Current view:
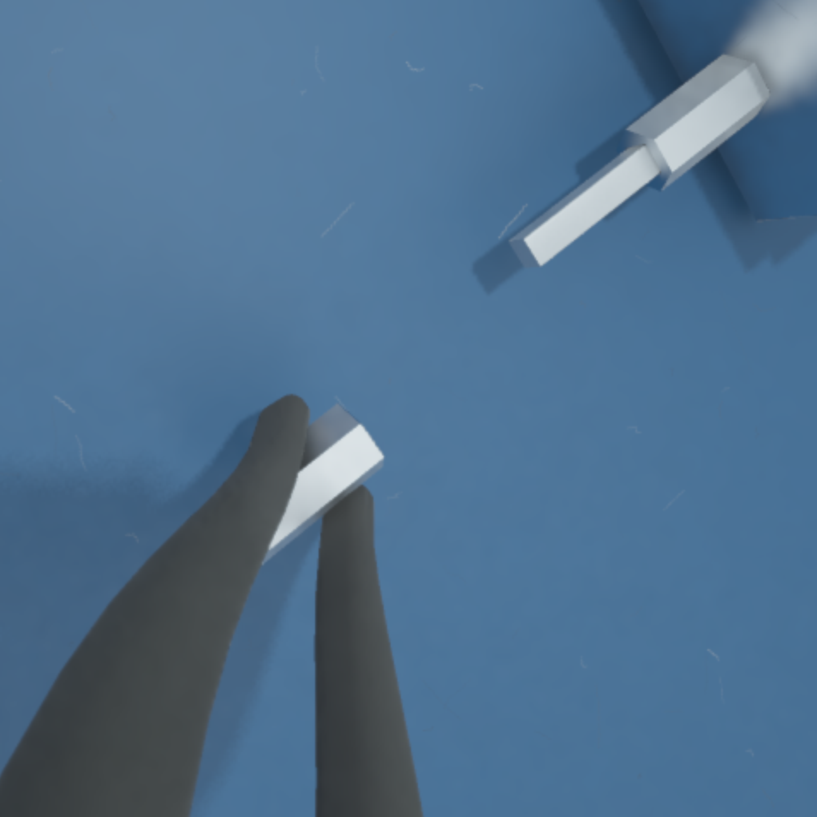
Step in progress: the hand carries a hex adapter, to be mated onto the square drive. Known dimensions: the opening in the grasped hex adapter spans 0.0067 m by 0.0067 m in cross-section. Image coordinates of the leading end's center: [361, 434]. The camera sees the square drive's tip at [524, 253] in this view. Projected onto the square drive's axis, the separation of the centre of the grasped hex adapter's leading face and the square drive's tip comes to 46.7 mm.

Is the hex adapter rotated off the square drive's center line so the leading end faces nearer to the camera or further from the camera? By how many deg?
0°
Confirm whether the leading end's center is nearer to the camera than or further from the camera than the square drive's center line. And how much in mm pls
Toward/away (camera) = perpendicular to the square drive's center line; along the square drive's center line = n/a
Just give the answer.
3.9 mm nearer
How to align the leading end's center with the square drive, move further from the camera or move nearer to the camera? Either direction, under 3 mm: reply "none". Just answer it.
Further
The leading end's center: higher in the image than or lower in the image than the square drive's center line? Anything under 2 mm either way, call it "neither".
Lower
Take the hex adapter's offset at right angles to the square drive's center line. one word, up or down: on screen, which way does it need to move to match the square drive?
up
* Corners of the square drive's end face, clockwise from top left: [507, 240], [523, 238], [541, 267], [524, 267]
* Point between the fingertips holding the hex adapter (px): [317, 456]
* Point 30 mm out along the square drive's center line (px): [403, 348]
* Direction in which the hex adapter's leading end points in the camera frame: [0.78, -0.60, 0.19]
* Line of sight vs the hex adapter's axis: 80°
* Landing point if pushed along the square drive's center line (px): [556, 279]
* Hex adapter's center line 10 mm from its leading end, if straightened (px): [317, 469]
